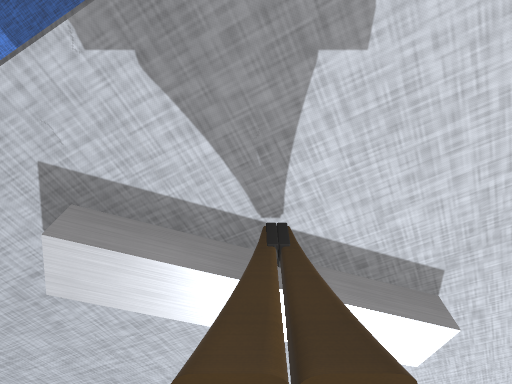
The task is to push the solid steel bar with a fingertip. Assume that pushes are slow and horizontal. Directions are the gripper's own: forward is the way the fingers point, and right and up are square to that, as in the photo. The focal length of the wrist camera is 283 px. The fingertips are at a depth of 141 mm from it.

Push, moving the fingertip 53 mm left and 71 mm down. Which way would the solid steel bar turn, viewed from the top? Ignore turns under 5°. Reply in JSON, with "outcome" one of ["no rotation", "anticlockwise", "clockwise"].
{"outcome": "anticlockwise"}
